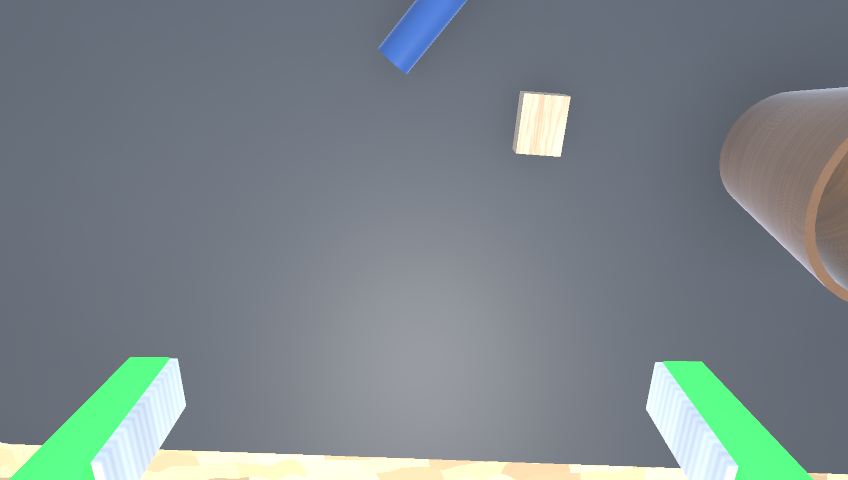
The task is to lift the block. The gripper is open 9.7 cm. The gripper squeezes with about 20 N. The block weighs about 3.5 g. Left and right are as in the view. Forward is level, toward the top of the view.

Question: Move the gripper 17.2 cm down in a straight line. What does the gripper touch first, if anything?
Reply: The table
